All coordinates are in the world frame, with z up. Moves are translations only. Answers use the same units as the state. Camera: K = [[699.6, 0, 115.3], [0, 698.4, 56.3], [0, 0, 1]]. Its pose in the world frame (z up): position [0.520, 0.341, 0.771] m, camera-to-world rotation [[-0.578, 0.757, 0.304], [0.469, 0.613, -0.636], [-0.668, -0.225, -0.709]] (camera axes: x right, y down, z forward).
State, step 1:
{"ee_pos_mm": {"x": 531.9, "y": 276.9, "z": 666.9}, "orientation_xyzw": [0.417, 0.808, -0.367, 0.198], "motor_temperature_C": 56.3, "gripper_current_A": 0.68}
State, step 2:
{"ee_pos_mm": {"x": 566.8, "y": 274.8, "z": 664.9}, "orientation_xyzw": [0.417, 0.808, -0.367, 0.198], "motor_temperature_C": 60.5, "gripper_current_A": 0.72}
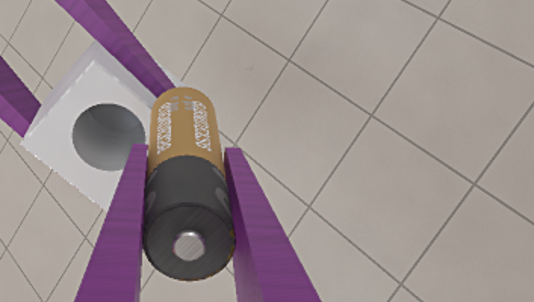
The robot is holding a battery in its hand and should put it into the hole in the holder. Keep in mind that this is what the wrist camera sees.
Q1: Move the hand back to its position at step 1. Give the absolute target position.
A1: {"x": 531.9, "y": 276.9, "z": 666.9}

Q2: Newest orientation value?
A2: [0.417, 0.808, -0.367, 0.198]
